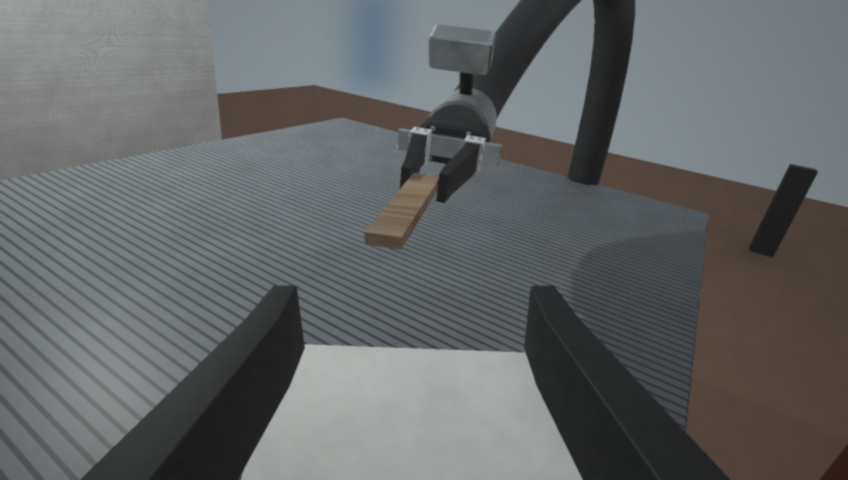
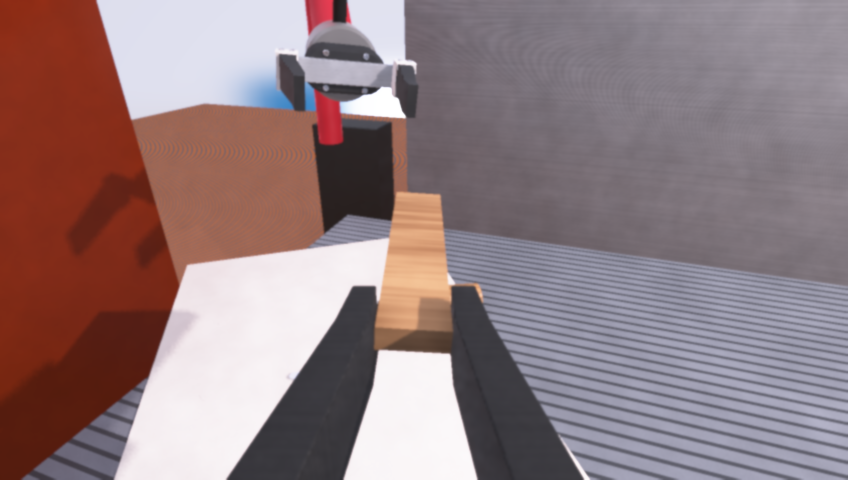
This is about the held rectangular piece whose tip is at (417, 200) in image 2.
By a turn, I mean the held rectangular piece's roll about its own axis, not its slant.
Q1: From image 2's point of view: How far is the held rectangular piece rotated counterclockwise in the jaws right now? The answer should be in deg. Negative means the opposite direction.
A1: -4
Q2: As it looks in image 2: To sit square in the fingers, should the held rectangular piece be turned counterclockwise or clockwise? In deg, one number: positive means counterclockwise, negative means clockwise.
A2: 4
